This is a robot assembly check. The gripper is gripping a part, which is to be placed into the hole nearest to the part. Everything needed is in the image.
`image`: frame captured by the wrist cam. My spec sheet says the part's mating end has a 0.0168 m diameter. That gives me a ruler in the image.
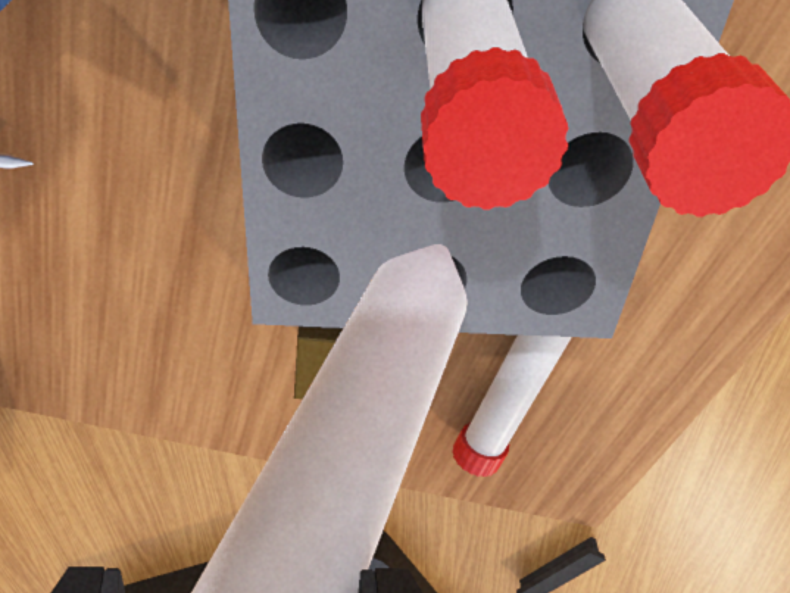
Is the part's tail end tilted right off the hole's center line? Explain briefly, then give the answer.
Tip at (438, 254)
50 mm back along its center line: (353, 434)
If it were straight, that would be at (459, 464)
The difference has a component of 100.4 px left
At about 7.31 px/mm, that's 100.4 / 7.31 = 13.7 mm
Its tail end leans asin(13.7 / 50) = 16° that way, so its tip points right
So: no

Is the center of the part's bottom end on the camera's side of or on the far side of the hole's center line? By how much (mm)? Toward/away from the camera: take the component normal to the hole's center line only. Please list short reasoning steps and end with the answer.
Tip at (438, 254), hole at (445, 166)
Gap along the axis ≈ 43.3 mm
Pushed straight in, it lands at (427, 143)
Its miss has a component of 25.6 px towards the camera
Scale that way ≈ 4.01 px/mm
Offset = 25.6 / 4.01 = 6.4 mm
So: camera's side, 6.4 mm

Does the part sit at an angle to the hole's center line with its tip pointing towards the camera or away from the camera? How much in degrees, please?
away, 7°

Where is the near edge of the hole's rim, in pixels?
(441, 128)

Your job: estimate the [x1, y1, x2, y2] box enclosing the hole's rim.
[404, 127, 486, 202]

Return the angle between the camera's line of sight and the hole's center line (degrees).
29°

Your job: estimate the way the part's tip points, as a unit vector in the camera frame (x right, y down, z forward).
[0.35, -0.61, 0.71]

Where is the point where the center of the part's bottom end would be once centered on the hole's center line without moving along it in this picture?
(459, 279)

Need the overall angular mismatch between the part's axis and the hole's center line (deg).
17°
